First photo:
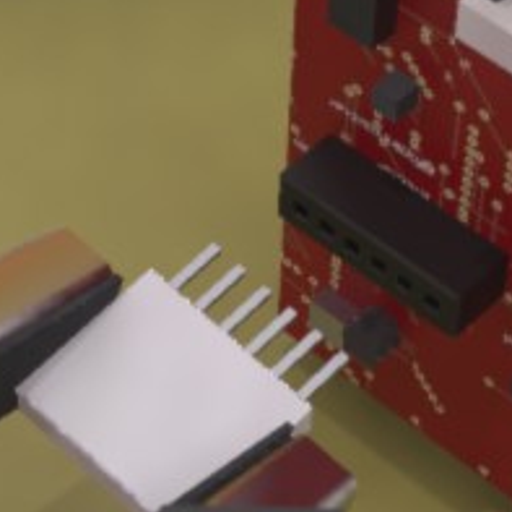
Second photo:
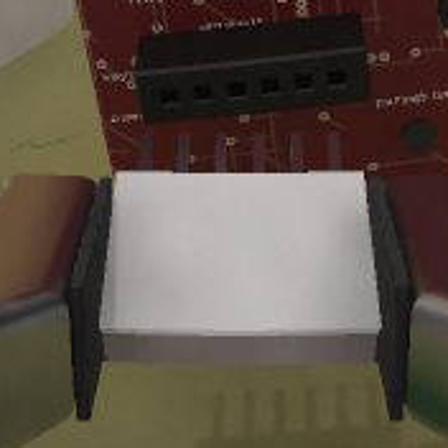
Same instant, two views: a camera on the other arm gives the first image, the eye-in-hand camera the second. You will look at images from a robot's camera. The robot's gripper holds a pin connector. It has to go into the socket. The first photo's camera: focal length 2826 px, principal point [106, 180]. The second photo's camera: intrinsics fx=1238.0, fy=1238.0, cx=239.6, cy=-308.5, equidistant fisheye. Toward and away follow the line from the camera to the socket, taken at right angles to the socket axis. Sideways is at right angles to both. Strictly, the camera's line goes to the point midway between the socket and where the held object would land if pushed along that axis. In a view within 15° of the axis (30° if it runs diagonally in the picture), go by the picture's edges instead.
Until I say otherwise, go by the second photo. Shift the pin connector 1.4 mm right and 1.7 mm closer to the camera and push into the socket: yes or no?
No. That move goes the wrong way. Tilt the pin connector's back end 8° closer to the camera, pivoting on its leading end. Turn it 7° counterclockwise, as seen from its back end. Shift the pin connector 1.4 mm right and 1.7 mm farther from the camera. Then slide it straight in.
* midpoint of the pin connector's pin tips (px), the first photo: [280, 301]
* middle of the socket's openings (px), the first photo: [364, 256]
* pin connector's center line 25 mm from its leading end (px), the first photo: [102, 464]
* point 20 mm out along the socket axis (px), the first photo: [230, 367]
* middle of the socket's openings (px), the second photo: [253, 89]
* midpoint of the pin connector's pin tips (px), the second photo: [240, 137]
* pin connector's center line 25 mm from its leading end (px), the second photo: [240, 340]
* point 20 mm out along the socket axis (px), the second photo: [255, 203]
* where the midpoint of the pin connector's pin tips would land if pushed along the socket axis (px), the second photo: [239, 75]
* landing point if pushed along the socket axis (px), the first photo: [356, 238]
